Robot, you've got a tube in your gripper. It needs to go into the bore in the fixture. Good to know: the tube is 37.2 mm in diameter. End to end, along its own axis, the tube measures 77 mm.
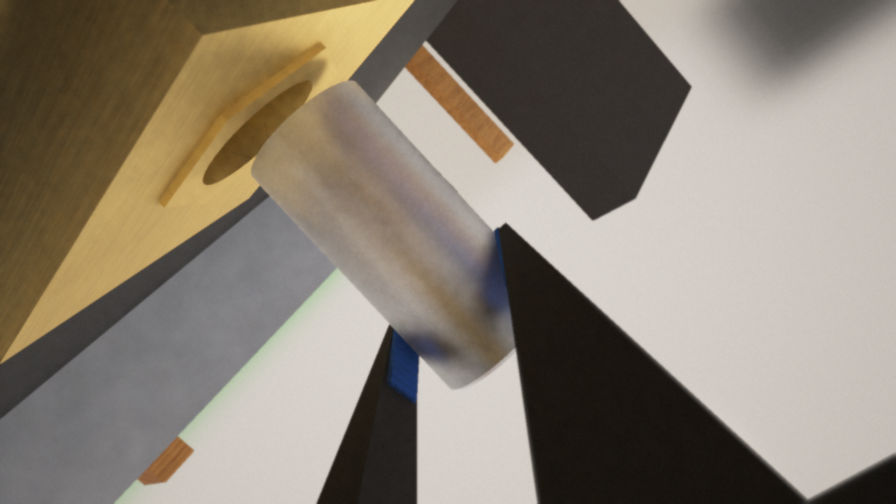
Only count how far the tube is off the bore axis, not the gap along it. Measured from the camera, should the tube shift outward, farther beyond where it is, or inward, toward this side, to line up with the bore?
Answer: Inward

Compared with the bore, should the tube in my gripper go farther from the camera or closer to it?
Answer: It should go closer to the camera.

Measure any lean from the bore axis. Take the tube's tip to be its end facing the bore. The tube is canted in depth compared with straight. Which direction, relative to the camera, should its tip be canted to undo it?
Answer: Toward the camera

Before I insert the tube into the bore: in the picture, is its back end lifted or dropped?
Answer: Dropped

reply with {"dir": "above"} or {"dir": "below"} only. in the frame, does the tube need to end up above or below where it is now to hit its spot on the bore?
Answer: {"dir": "below"}

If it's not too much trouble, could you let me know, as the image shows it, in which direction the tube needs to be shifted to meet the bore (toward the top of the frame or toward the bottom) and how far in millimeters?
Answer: Toward the bottom of the frame, 9.1 mm
